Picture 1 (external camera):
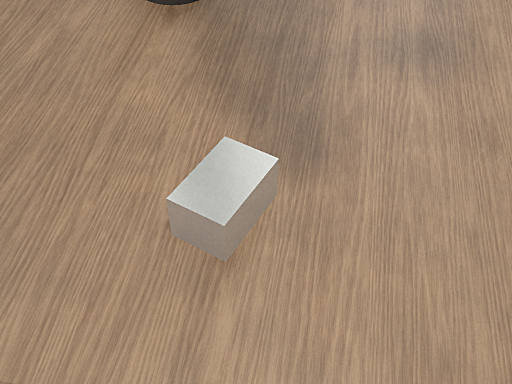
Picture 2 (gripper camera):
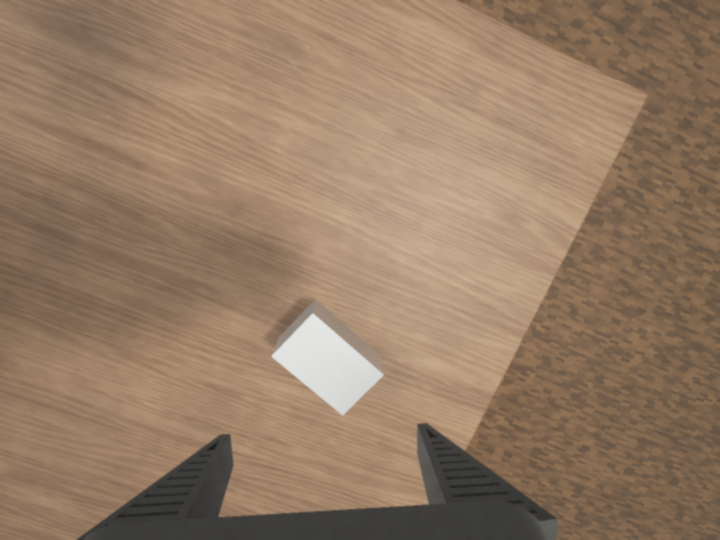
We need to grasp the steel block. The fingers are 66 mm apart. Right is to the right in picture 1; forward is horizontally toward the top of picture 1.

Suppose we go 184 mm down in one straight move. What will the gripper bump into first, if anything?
Nothing
